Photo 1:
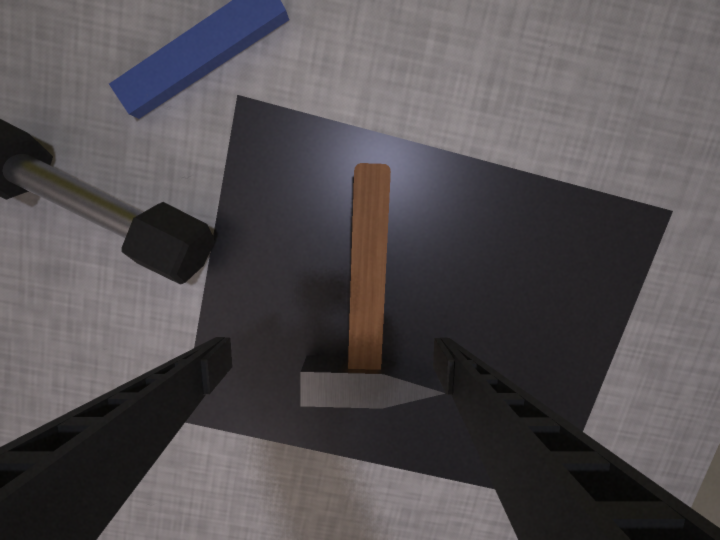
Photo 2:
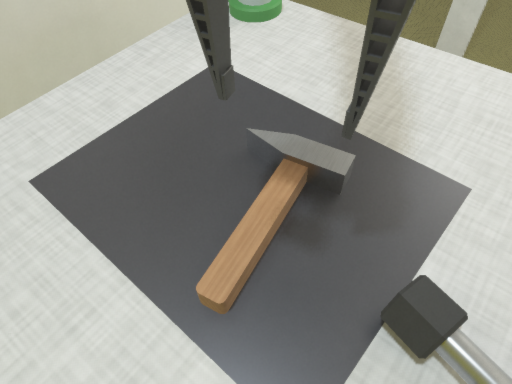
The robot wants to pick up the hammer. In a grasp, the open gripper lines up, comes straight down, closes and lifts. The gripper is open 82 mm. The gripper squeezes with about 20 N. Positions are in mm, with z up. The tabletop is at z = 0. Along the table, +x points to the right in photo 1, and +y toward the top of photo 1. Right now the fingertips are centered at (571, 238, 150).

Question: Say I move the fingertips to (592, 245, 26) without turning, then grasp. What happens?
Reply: The fingers miss it, and close on air.

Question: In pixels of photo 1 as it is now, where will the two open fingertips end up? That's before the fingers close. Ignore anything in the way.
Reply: (320, 276) and (423, 277)

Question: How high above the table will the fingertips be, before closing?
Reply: 26 mm

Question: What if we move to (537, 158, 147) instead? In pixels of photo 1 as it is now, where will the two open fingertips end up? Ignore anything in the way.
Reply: (170, 515) and (350, 515)

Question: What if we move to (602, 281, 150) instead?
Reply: (305, 247) and (517, 248)

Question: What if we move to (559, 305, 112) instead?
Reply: (227, 191) and (395, 192)

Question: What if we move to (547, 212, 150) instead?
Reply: (178, 410) and (374, 410)
